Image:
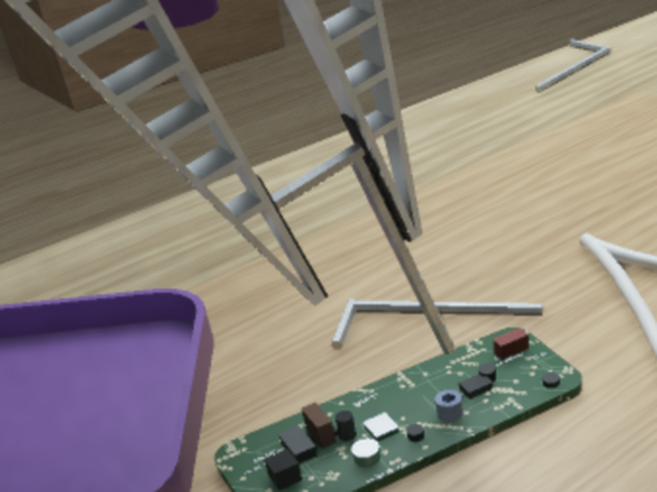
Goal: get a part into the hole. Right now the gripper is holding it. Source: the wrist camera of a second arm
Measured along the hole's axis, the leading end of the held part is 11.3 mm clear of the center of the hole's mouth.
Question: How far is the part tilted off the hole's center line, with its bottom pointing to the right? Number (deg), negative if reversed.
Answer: 16
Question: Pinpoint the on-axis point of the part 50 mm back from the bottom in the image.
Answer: [378, 204]
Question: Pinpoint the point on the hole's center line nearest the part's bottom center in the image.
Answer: [444, 366]
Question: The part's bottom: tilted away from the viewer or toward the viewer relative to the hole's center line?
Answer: away
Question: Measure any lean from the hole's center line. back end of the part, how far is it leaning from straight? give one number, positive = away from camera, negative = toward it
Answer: -3°
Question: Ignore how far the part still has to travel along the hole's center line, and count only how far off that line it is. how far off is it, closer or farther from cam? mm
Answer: farther, 7 mm
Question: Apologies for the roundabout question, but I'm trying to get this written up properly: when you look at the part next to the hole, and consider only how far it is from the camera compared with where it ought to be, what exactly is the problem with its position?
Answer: It's too far from the camera
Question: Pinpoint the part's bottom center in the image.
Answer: [449, 350]
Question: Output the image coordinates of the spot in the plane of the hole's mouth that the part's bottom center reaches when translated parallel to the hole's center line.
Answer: [453, 382]
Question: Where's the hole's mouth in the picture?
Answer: [448, 398]
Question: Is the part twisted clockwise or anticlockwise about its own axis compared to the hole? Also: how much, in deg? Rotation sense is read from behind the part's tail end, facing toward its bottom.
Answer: Can't tell exactly from this view: somewhere between 12 degrees clockwise and 41 degrees anticlockwise. I'd look again from closer, or from another side.
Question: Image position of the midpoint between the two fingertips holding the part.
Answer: [364, 265]
